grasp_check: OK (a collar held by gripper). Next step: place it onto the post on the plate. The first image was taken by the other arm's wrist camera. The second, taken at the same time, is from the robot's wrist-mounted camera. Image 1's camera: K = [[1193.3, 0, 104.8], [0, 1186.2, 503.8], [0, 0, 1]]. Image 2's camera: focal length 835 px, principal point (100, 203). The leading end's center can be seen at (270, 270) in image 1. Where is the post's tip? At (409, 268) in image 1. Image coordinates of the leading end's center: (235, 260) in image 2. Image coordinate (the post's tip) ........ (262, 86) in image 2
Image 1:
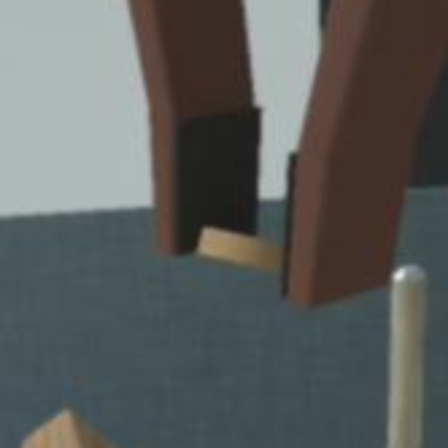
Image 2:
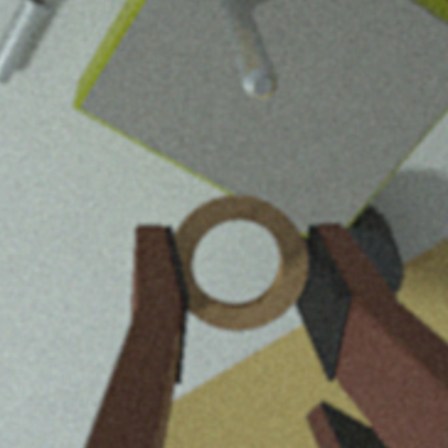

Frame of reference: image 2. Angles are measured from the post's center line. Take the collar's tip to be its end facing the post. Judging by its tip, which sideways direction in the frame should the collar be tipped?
Right
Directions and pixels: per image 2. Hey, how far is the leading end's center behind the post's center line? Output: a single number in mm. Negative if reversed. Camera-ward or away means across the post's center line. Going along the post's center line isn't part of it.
+31.0
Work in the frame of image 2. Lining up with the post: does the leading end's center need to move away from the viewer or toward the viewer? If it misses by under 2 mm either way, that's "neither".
Toward
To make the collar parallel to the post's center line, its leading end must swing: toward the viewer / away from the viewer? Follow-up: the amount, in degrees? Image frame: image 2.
20.4° toward
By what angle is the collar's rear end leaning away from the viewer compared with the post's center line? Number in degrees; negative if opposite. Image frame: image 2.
-20.4
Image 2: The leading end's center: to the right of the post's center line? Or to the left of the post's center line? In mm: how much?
12.0 mm left
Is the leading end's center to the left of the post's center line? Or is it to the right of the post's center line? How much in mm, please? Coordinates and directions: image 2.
12.0 mm left
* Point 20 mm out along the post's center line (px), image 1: (413, 158)
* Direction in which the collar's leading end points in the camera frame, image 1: [-0.23, 0.95, 0.22]
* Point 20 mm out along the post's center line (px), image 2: (277, 131)
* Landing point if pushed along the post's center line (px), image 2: (232, 243)
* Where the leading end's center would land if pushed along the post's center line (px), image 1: (271, 306)
